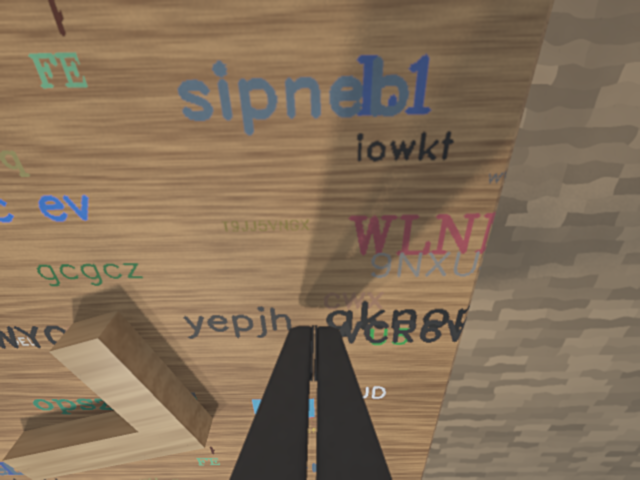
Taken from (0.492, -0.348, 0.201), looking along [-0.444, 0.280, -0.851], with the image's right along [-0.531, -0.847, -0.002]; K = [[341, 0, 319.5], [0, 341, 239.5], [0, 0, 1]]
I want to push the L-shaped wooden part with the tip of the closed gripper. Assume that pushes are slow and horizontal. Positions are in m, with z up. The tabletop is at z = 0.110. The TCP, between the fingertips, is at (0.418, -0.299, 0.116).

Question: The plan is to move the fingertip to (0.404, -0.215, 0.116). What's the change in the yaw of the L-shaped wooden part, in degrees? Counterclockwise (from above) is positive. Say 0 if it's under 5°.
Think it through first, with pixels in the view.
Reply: The push goes from (314, 329) to (168, 421).
In the view, it goes mostly left.
The center of mass is at (115, 418).
The push's line passes below the center of mass.
Pushing left, below the center of mass, turns it clockwise.
Answer: -9
